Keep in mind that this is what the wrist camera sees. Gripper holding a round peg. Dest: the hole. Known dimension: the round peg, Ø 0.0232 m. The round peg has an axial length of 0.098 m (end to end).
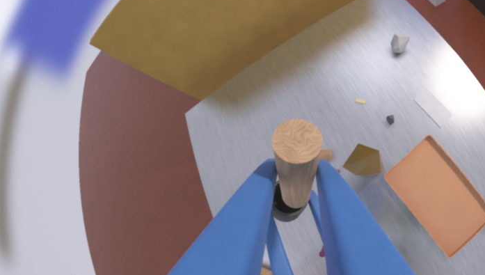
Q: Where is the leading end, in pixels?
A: (296, 194)
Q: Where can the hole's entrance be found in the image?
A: (288, 196)
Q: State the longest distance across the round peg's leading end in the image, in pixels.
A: 28
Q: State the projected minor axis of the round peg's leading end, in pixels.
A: 26
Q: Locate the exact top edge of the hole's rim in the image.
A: (288, 180)
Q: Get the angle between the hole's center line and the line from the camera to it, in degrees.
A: 13
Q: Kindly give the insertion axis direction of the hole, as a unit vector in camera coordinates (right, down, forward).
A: [-0.10, 0.56, 0.82]
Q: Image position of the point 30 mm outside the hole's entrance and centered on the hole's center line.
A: (291, 187)
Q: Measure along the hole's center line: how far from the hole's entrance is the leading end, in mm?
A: Can't tell exactly from nearly end-on: roughly 0 to 15 mm. A look from the side would settle it.
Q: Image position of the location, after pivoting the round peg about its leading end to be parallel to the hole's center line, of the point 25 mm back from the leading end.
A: (299, 187)
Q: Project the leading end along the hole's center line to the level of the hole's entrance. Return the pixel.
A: (295, 195)
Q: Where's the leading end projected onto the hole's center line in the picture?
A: (288, 196)
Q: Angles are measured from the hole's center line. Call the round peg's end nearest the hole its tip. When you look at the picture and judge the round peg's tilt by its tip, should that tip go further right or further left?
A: The tip should go further left.
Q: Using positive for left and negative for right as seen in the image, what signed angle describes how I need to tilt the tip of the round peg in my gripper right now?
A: 5°
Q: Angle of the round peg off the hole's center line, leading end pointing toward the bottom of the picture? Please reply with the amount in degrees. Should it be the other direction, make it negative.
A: 1
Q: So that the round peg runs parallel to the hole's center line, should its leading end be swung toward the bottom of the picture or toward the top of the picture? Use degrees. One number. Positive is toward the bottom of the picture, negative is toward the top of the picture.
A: -1
